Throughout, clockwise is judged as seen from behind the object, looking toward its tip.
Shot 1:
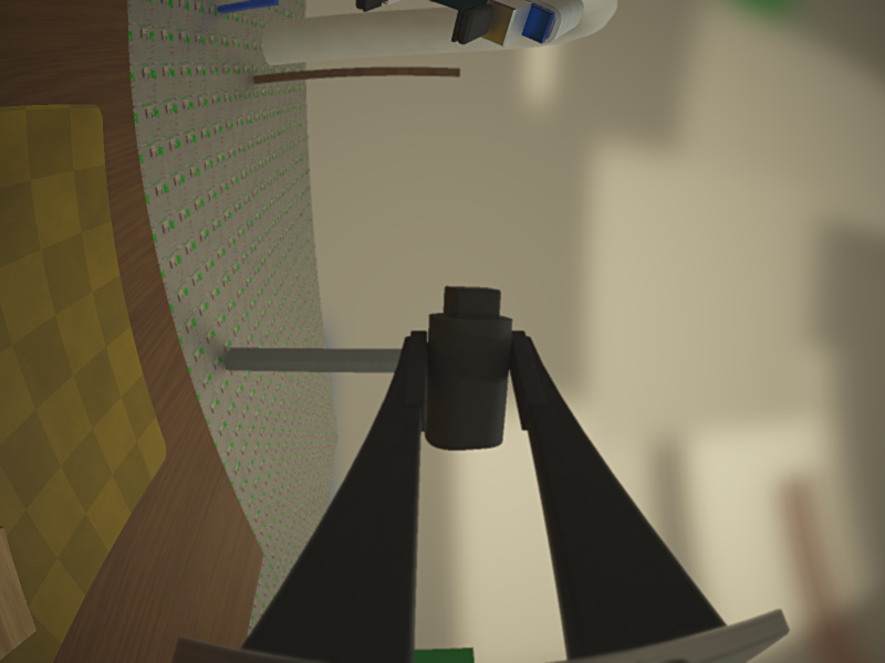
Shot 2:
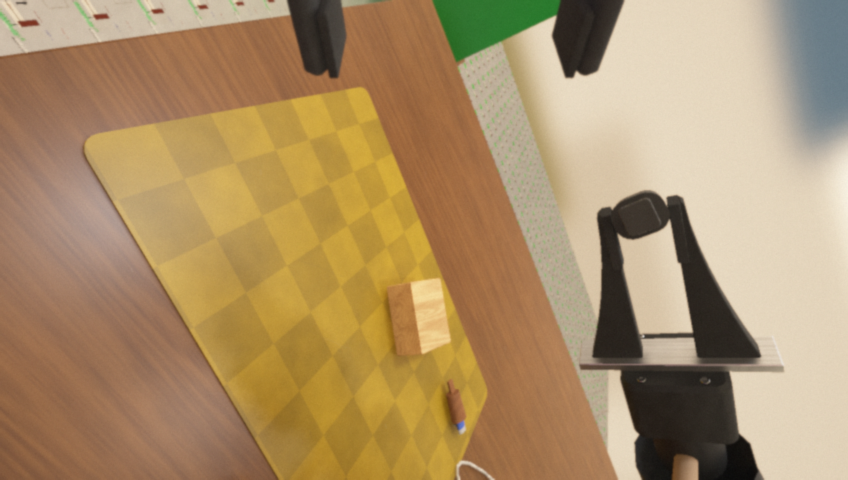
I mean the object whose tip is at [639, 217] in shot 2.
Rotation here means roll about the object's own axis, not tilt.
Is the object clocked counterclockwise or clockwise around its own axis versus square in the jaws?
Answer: Clockwise

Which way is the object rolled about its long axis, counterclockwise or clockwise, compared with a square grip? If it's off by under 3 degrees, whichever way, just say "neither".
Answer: Clockwise
